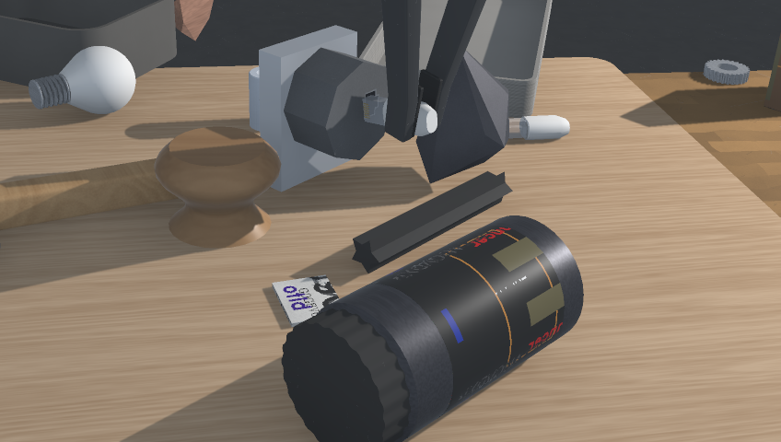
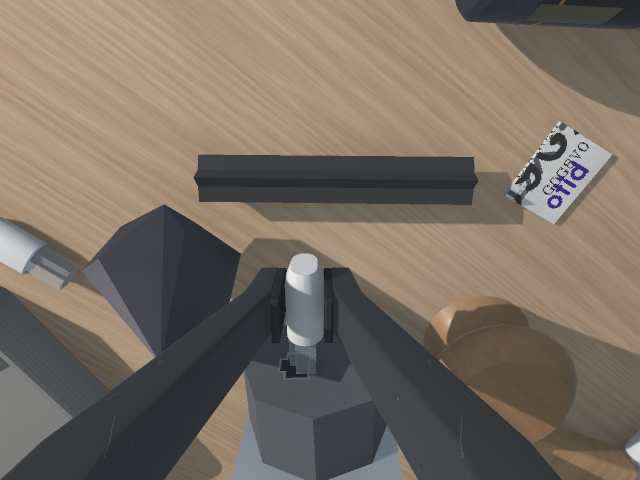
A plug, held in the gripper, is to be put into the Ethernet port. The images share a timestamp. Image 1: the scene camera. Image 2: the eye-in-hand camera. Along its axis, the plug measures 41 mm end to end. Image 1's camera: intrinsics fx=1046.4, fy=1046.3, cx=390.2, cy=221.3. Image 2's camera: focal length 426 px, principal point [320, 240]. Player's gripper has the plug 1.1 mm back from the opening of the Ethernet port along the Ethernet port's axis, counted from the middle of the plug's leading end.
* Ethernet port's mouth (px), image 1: [370, 104]
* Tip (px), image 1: [367, 108]
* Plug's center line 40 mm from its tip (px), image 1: [430, 121]
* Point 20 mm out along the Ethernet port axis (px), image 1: [401, 115]
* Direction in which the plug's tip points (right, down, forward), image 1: [-0.75, -0.22, 0.63]
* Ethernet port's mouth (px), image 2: [297, 365]
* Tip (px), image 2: [306, 360]
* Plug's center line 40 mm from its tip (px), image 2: [304, 266]
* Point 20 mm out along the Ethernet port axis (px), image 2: [294, 316]
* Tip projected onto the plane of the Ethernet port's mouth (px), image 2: [306, 363]
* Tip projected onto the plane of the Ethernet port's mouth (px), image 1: [366, 107]
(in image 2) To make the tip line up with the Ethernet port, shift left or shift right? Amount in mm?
Left, 3.1 mm
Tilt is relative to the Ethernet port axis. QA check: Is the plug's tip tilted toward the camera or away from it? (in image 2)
The tip is tilted 9° away from the camera.
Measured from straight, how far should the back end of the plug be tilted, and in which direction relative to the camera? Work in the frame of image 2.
9°, away from the camera
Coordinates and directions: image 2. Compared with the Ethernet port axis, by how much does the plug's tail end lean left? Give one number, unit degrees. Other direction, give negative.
-1
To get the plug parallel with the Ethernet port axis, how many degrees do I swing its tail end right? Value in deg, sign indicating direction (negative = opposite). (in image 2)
-1
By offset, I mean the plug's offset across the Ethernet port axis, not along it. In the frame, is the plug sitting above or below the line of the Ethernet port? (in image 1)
Below
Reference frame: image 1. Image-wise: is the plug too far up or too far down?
Too far down
